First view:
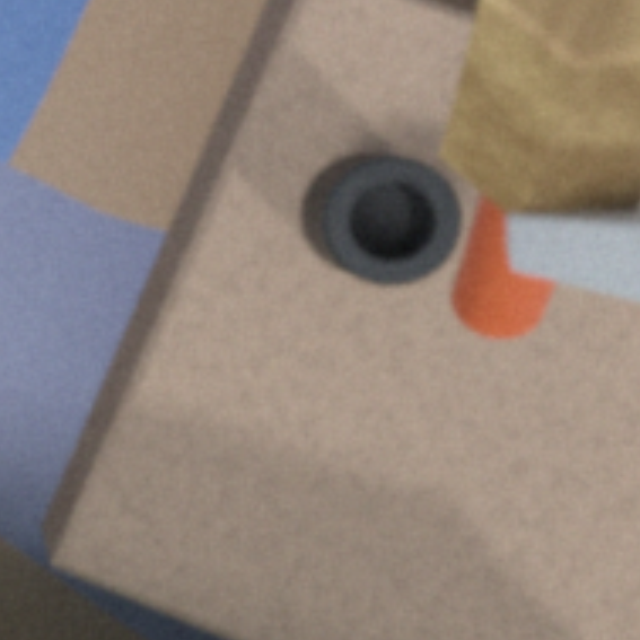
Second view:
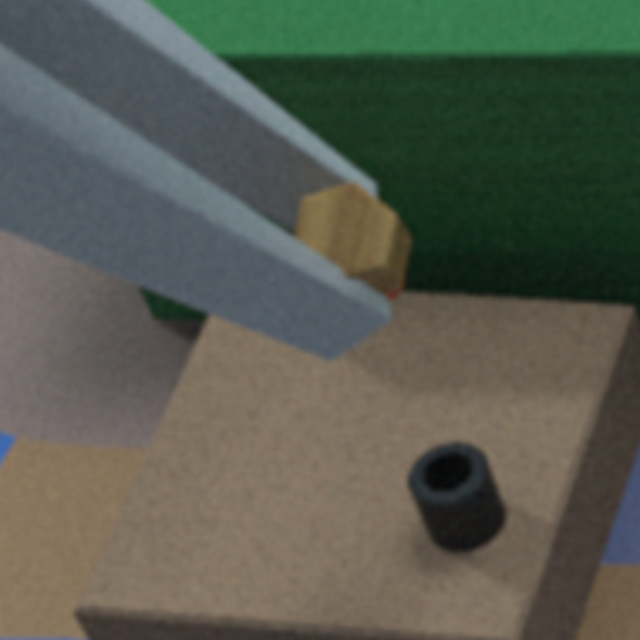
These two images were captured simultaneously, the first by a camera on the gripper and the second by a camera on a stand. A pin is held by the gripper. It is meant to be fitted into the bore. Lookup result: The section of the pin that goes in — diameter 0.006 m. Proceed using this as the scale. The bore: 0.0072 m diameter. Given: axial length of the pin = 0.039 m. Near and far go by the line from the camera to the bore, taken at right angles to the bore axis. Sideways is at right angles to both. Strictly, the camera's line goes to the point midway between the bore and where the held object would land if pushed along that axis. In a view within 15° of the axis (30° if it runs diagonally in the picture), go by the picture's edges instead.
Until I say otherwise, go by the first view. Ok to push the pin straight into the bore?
No. Swing the pin's back end 4° right and 34° down in the image, pivoting on its tip. Move the pin 0.6 mm right and 3.6 mm up in the image. Then guide it straight in.
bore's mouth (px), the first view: (392, 221)
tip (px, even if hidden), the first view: (496, 304)
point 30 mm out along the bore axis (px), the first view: (481, 247)
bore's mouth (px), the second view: (447, 472)
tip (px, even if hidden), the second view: (381, 281)
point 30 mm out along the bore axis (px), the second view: (391, 335)
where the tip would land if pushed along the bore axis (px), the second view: (450, 451)
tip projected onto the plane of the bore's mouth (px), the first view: (383, 261)
